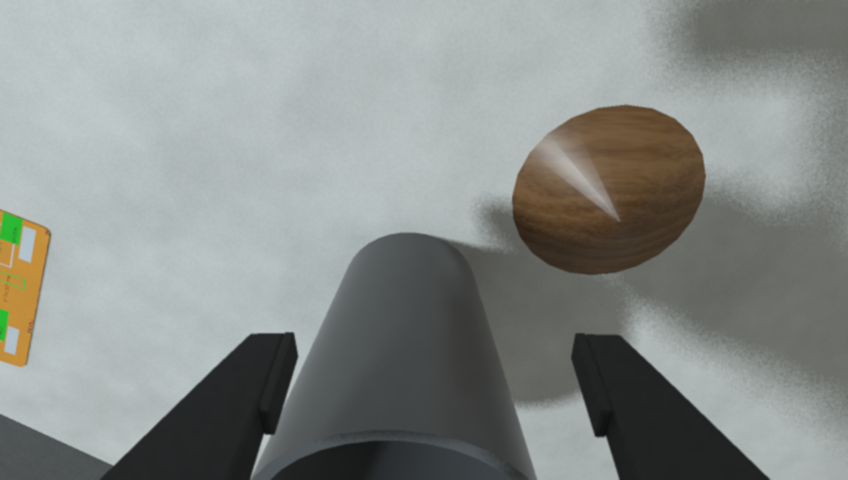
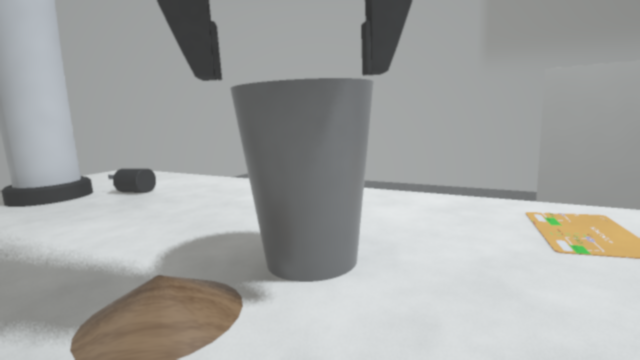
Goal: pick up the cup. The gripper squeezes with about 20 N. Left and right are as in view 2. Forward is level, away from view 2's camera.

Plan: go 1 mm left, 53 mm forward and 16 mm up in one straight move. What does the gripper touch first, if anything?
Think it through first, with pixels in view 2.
Path of the gripper's tip: [295, 77] to [298, 56]
Height above the table: 101 mm to 117 mm
Nothing is in the way.
Answer: Nothing
